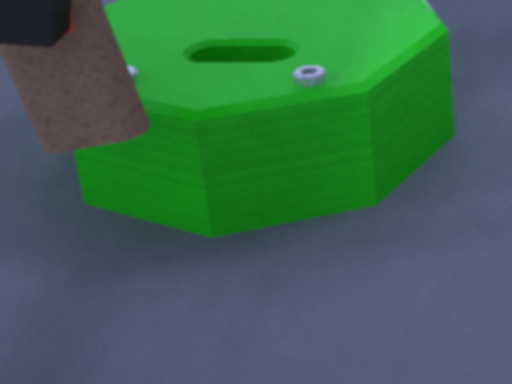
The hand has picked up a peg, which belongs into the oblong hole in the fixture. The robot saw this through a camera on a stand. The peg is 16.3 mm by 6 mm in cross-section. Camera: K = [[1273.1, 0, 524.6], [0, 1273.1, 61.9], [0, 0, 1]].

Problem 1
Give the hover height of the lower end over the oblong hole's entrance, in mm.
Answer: 3.2

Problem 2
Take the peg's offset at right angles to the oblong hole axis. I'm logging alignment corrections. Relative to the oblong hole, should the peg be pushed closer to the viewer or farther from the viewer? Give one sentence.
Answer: It should be pushed farther from the viewer.

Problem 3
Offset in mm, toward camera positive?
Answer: 31.7 mm

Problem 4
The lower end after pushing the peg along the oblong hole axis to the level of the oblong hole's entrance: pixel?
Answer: (101, 156)

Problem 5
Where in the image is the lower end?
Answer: (97, 136)

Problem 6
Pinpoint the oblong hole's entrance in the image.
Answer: (241, 50)

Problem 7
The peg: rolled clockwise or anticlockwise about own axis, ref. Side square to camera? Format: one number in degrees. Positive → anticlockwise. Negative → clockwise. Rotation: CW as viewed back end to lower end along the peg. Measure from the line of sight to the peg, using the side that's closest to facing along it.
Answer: -29.8

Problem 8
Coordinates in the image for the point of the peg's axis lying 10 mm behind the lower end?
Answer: (71, 76)

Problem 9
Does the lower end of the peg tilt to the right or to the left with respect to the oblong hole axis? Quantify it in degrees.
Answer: 11.0 deg right

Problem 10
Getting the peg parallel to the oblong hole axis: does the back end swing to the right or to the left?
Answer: Right

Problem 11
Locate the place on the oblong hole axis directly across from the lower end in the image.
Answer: (239, 33)

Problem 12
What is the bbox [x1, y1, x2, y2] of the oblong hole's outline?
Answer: [188, 40, 295, 60]
